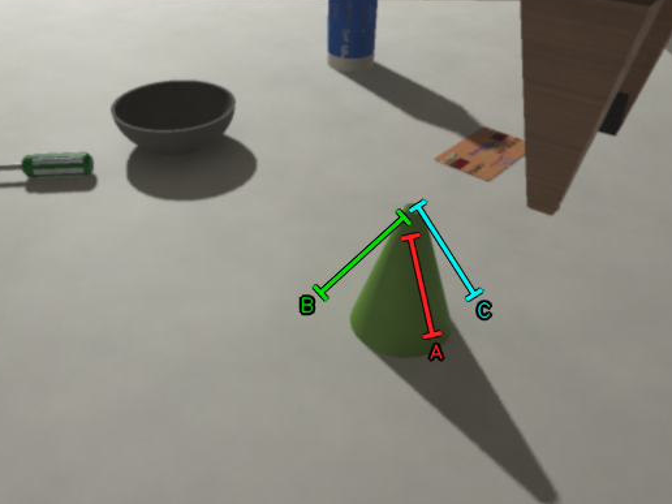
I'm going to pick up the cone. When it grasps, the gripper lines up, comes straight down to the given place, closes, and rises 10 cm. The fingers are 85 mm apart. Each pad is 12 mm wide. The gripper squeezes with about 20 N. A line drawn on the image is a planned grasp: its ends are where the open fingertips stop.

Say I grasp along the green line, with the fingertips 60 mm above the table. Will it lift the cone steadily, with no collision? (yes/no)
no
